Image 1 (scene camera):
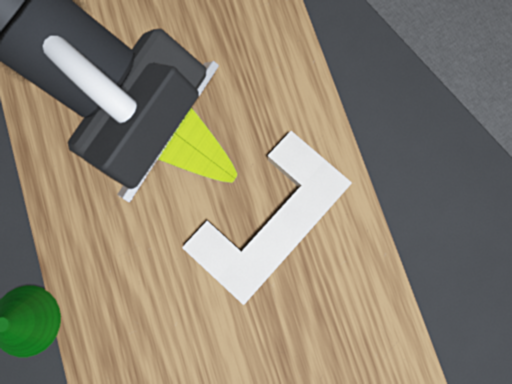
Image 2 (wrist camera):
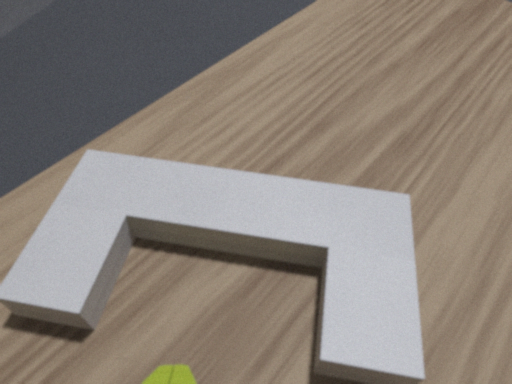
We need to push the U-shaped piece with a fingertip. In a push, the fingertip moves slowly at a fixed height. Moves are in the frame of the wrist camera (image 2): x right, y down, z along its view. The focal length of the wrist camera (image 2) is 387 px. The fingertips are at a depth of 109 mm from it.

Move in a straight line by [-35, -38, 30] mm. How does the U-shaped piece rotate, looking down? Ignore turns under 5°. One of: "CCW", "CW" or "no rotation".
CW

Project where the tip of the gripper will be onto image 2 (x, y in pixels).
[95, 227]

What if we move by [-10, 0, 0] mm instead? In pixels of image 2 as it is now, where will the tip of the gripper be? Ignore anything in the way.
[140, 370]
